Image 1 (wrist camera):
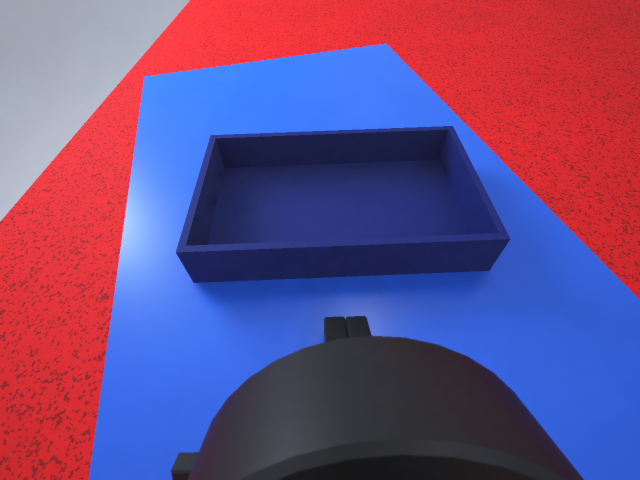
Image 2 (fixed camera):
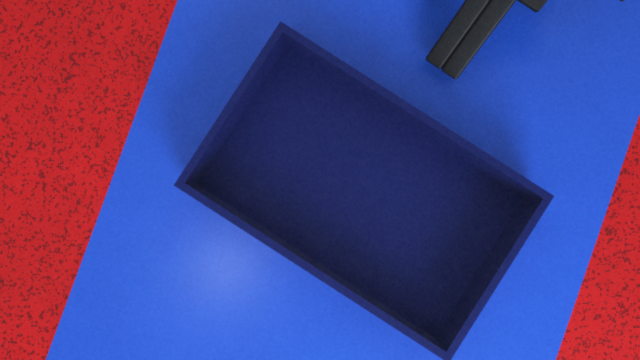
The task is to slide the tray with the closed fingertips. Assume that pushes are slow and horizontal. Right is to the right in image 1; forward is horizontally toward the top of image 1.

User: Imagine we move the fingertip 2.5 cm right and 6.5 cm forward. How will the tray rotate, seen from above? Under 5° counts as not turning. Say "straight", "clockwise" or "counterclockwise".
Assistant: counterclockwise

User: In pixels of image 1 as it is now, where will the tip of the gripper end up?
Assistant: [382, 221]

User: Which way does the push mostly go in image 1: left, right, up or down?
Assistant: up

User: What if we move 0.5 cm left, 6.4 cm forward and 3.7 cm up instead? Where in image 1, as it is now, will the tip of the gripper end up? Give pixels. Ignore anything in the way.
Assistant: [332, 175]

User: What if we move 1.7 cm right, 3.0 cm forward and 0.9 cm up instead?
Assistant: [376, 261]

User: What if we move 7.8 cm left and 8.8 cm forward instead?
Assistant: [218, 198]
